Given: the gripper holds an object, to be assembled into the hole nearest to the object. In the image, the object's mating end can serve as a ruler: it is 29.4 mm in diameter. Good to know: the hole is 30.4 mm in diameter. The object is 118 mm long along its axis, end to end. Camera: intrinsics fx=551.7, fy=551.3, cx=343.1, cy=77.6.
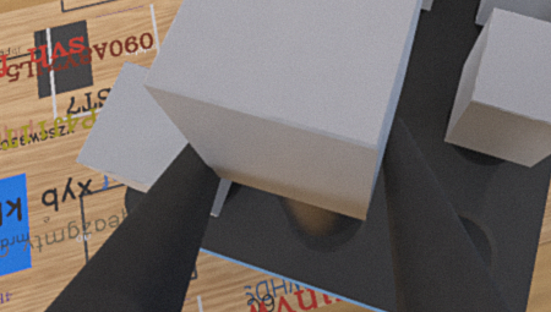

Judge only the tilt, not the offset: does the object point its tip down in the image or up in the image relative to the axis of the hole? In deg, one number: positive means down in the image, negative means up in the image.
4.1

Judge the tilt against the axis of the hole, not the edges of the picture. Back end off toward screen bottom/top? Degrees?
Toward screen top, 4.1°

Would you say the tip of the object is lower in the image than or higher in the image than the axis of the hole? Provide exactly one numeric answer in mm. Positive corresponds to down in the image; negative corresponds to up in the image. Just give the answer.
0.0

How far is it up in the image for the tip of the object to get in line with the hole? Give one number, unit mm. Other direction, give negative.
0.0

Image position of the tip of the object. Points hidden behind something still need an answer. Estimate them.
(323, 193)

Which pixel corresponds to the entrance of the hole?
(327, 209)

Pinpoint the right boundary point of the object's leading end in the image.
(365, 193)

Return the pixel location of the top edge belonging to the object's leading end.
(323, 151)

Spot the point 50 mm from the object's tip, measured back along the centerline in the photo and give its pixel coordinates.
(316, 148)

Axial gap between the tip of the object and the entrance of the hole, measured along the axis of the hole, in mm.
Unclear when looking along the axis: roughly 29 to 53 mm. A side view would help.

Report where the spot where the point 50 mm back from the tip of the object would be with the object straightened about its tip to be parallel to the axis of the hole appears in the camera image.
(314, 162)

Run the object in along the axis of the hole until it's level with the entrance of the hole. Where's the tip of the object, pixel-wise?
(327, 209)

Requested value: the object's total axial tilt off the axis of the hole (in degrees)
4.2 degrees
